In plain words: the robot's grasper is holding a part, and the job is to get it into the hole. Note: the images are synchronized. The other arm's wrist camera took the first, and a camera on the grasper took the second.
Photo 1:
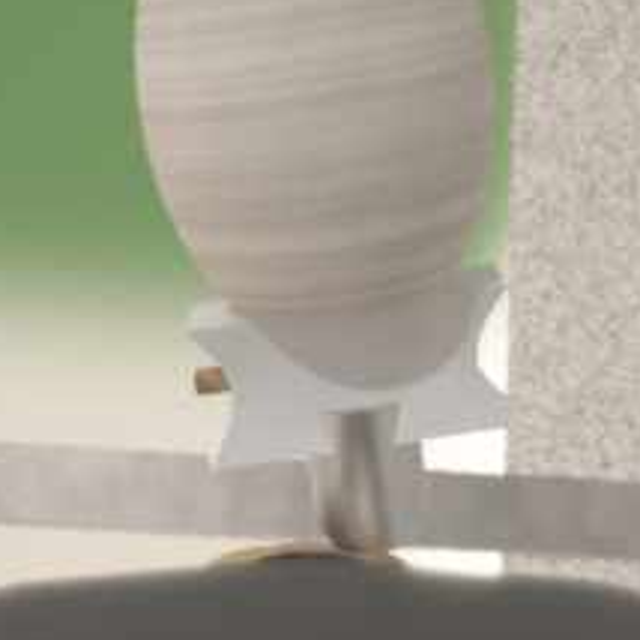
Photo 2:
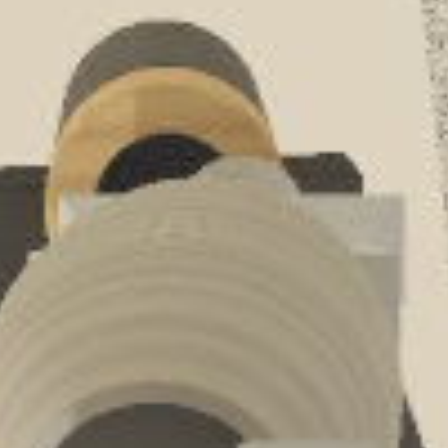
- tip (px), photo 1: [376, 535]
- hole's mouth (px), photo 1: [308, 569]
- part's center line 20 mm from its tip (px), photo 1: [342, 287]
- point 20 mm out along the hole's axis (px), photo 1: [307, 315]
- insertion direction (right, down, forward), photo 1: [0.00, 0.97, 0.22]
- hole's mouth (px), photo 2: [167, 205]
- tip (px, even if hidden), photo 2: [244, 207]
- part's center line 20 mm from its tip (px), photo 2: [214, 315]
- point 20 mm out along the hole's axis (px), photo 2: [171, 264]
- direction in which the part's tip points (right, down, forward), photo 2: [0.00, -0.21, 0.98]
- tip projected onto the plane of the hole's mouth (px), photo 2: [243, 200]
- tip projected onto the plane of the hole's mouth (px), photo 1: [375, 568]
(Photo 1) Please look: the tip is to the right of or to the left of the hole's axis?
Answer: right
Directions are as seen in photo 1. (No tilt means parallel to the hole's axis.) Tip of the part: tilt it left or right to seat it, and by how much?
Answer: Left by 8°
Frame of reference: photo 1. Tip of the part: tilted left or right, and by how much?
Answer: Right by 8°
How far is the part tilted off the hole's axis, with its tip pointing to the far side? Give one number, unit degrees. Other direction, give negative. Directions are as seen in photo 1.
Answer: 9
